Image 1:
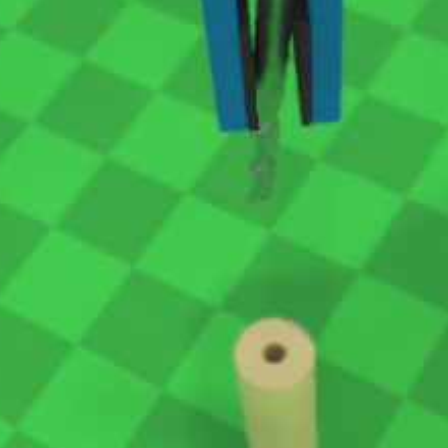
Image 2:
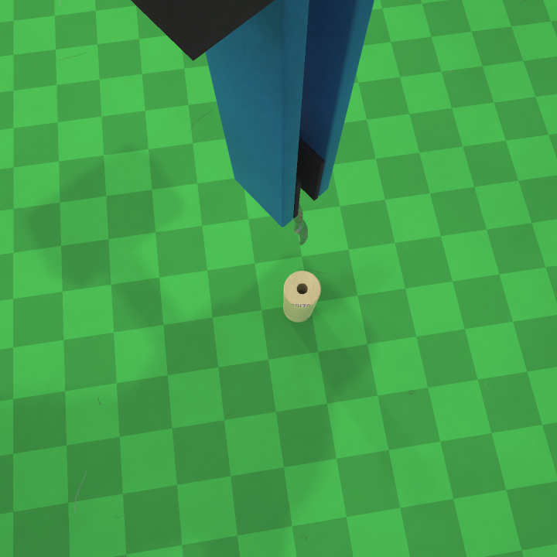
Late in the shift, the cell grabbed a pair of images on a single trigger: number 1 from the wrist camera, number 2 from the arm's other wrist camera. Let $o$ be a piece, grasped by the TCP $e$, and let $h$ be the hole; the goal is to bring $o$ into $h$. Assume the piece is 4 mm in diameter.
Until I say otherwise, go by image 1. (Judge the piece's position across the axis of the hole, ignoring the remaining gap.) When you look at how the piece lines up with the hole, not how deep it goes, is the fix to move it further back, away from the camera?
Yes

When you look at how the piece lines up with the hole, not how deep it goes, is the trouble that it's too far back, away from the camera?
No

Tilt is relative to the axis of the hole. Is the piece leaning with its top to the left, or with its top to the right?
Top to the right

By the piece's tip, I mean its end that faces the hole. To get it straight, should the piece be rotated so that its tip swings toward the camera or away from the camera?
Toward the camera

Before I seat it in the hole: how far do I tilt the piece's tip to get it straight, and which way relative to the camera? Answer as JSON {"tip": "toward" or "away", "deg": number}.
{"tip": "toward", "deg": 10}

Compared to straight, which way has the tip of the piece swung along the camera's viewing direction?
Away from the camera
